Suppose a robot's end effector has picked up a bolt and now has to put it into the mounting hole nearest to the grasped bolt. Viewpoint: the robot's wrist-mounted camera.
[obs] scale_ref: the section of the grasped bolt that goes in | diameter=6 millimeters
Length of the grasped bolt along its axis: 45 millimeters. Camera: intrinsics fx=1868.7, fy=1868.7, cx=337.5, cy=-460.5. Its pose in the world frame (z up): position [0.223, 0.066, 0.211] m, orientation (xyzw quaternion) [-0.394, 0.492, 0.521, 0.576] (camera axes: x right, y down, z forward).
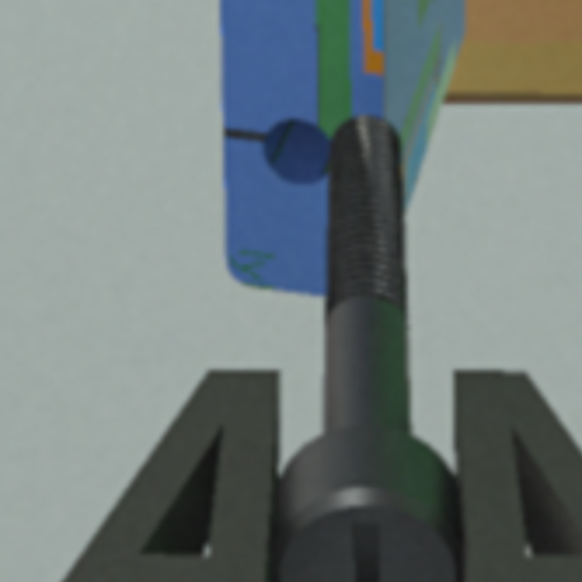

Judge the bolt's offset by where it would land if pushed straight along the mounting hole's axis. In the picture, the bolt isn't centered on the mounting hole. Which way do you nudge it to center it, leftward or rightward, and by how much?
Leftward, 4.8 mm
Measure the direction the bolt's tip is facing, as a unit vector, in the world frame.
[0.40, 0.90, 0.17]
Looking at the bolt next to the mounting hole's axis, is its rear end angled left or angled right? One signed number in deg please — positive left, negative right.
-12
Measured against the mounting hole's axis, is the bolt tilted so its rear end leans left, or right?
Right
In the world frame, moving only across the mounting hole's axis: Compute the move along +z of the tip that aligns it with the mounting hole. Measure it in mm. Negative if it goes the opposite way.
7.0
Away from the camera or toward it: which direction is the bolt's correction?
Away from the camera.
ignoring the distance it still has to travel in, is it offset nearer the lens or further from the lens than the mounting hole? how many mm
nearer the lens, 5.9 mm
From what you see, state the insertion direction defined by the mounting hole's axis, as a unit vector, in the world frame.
[0.37, 0.93, -0.03]
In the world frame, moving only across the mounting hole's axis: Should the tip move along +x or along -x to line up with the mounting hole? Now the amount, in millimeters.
-x, 2.9 mm
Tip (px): [365, 145]
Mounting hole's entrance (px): [298, 152]
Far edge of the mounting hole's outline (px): [286, 181]
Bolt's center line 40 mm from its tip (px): [367, 518]
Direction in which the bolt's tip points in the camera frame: [0.01, -0.25, 0.97]
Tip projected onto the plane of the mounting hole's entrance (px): [375, 119]
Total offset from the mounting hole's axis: 7.7 mm
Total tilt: 12°
